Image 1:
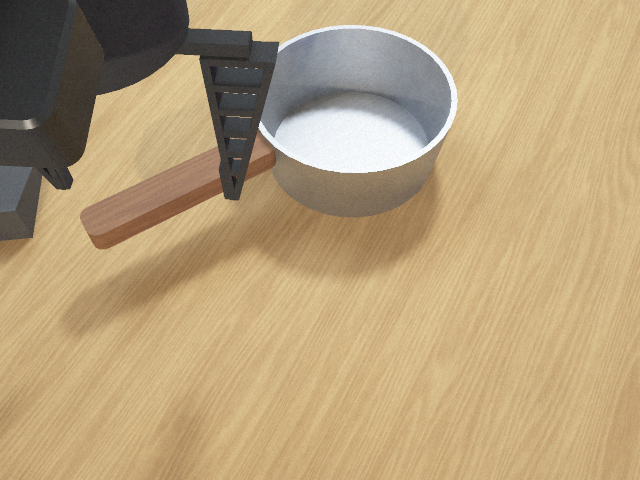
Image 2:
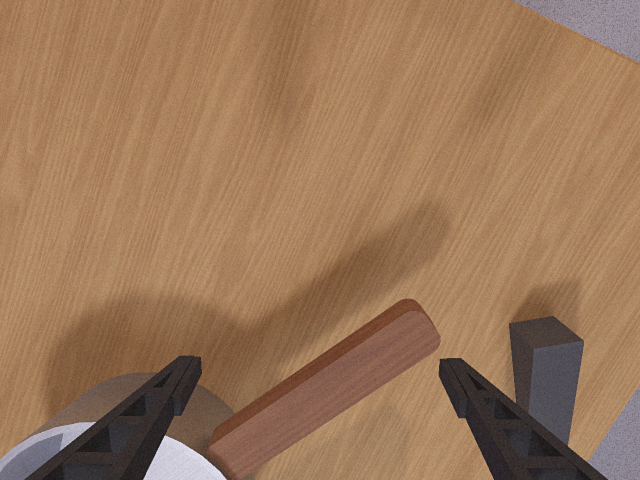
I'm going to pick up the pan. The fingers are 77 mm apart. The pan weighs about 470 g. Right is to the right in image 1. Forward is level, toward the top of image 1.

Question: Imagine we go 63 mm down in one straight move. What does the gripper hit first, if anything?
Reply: The pan
